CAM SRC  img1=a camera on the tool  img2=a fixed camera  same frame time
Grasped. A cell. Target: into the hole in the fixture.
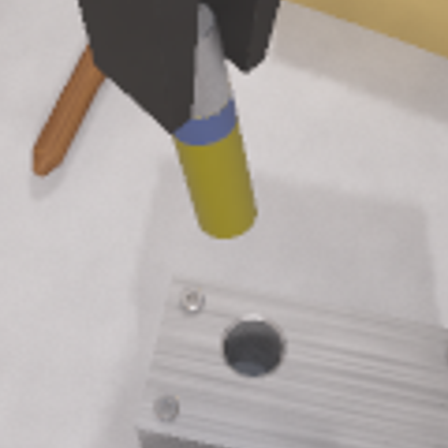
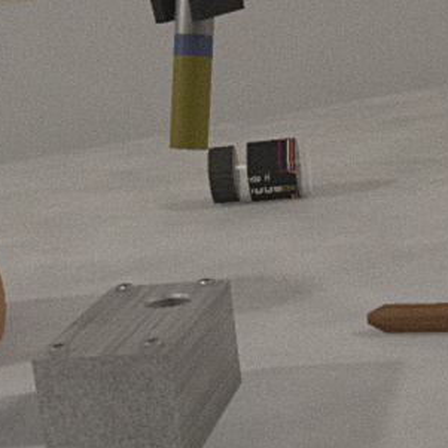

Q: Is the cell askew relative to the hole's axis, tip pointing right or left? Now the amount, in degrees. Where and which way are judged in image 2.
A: 10° left
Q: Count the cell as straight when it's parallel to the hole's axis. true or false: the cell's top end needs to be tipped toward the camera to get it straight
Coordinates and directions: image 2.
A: true
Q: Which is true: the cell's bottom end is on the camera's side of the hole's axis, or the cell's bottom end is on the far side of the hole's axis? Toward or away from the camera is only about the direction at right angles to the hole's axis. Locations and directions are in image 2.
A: Far side
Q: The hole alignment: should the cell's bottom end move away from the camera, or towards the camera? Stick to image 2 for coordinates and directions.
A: Towards
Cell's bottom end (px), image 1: [227, 215]
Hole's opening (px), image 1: [253, 346]
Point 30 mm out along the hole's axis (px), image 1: [262, 292]
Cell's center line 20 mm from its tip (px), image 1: [208, 138]
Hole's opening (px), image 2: [168, 300]
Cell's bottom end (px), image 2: [188, 149]
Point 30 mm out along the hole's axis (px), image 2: [154, 192]
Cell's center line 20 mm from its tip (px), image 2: [192, 74]
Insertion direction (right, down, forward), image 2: [0.12, 0.95, 0.29]
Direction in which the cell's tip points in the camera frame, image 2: [-0.05, 0.99, 0.13]
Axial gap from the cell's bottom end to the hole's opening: 39.5 mm
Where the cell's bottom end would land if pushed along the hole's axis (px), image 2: [206, 290]
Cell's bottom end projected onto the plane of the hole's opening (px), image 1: [223, 300]
